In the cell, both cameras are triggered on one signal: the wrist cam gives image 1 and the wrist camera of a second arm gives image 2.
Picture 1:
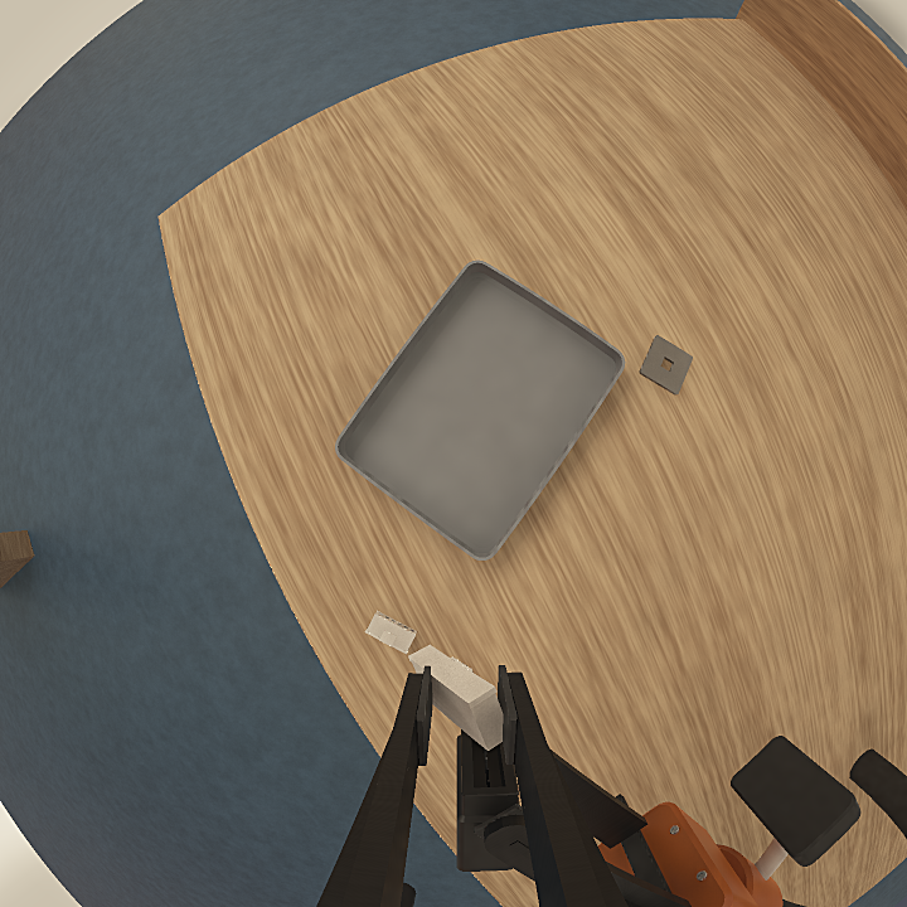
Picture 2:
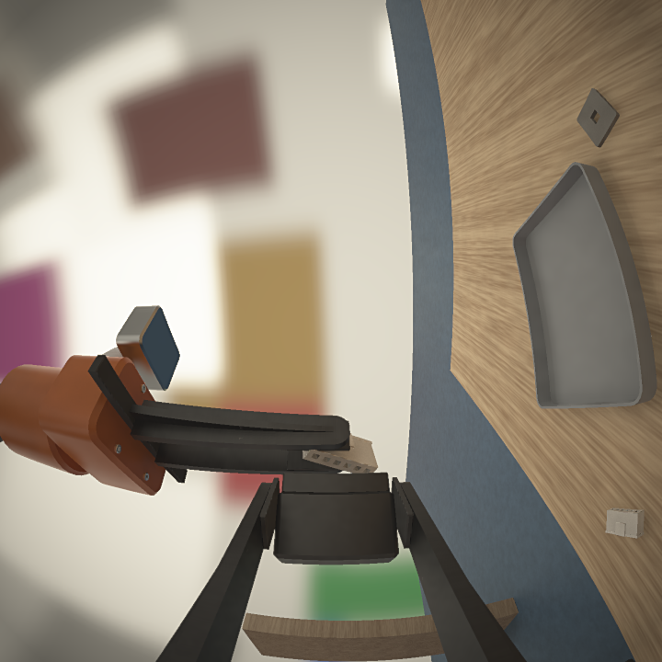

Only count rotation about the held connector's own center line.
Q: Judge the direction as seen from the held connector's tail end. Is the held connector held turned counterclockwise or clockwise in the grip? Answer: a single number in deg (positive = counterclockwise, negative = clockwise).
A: +31
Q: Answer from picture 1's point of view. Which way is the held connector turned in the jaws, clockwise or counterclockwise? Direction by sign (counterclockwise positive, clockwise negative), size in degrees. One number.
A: +31
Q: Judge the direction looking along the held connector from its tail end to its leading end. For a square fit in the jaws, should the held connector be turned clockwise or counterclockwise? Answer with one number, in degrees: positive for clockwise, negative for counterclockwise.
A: +31
